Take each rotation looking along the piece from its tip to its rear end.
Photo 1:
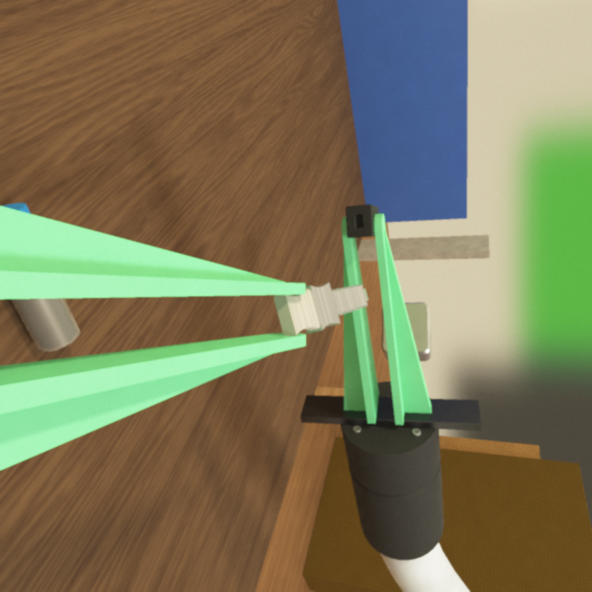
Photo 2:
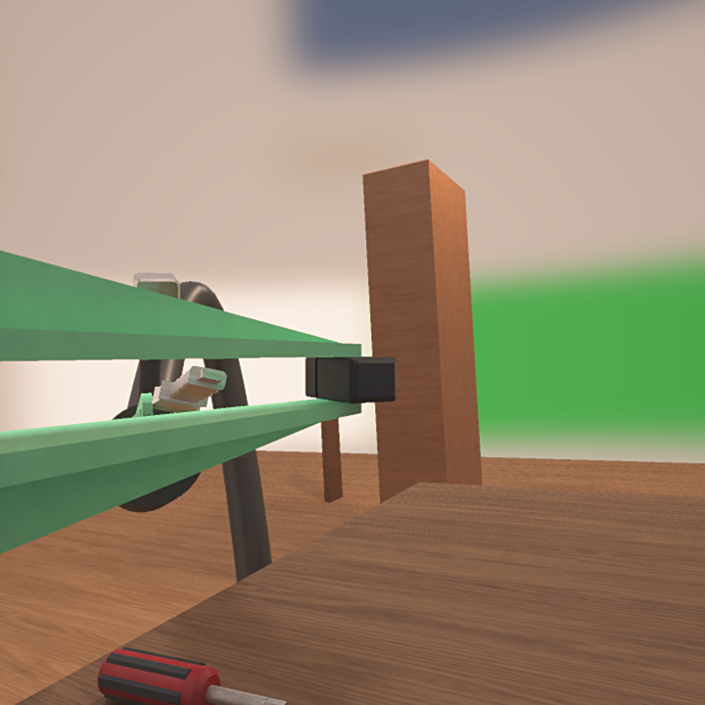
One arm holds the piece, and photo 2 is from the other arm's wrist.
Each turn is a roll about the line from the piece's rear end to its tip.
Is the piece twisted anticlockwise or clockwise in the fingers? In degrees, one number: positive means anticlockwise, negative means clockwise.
-14
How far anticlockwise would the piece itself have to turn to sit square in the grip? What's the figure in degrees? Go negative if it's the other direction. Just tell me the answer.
14
